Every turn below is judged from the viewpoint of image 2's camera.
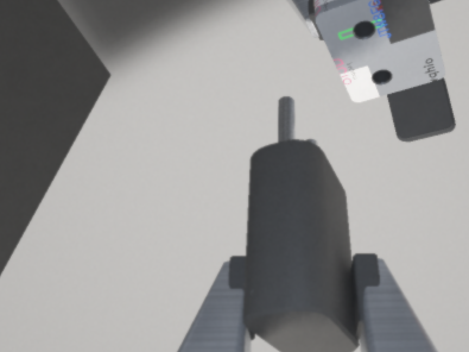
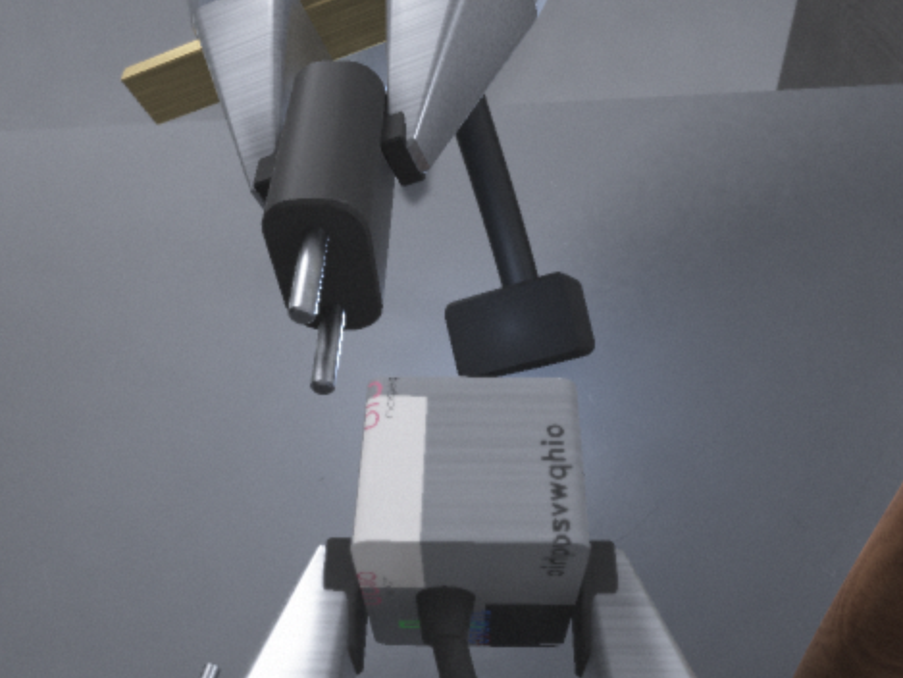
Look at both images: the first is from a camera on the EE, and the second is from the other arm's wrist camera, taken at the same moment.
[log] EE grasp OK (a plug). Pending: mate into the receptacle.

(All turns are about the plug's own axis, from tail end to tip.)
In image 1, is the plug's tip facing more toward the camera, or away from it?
Away
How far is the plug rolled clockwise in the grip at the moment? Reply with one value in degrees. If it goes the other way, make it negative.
19
